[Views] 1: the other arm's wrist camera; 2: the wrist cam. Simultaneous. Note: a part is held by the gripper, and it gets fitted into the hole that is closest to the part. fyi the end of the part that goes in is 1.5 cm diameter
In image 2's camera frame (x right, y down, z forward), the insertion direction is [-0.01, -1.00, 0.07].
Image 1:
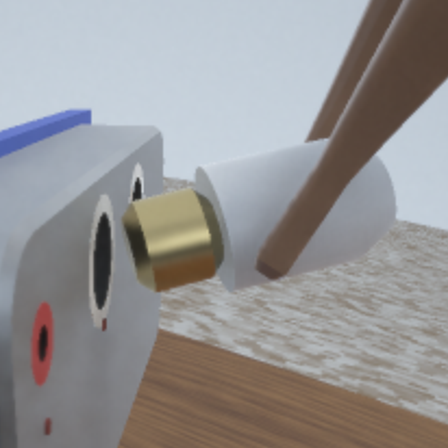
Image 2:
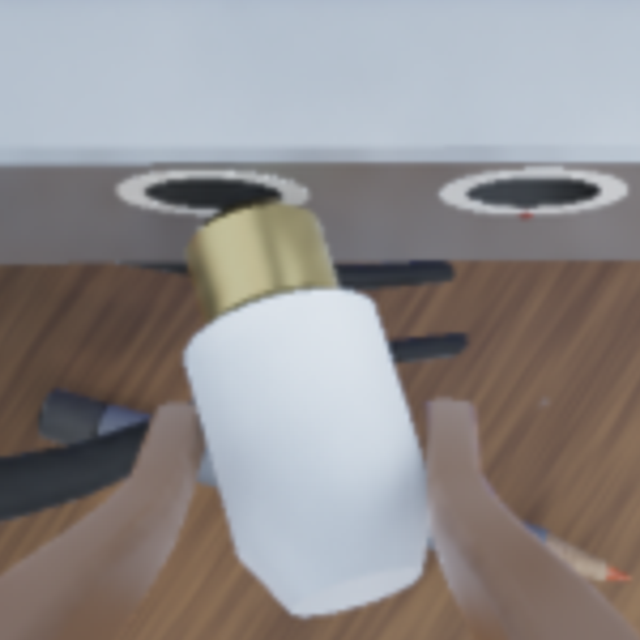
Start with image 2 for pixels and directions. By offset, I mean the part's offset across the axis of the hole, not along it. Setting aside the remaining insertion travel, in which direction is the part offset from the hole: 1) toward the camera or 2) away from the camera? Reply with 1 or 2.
1
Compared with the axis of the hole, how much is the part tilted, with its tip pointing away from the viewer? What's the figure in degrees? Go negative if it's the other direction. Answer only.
16
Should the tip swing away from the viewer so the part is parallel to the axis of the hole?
no
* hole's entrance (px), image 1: [102, 261]
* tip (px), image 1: [128, 251]
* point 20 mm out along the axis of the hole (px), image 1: [233, 268]
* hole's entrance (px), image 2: [213, 194]
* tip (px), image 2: [247, 223]
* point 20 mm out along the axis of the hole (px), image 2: [214, 374]
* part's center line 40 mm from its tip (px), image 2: [349, 566]
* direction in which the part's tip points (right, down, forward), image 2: [-0.30, -0.91, 0.28]
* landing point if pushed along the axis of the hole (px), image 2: [247, 192]
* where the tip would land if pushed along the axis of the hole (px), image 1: [107, 250]
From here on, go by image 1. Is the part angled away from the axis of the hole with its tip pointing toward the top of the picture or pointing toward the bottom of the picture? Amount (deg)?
down, 18°
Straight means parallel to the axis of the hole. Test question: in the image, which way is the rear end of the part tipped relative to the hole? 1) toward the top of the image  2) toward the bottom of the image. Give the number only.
1
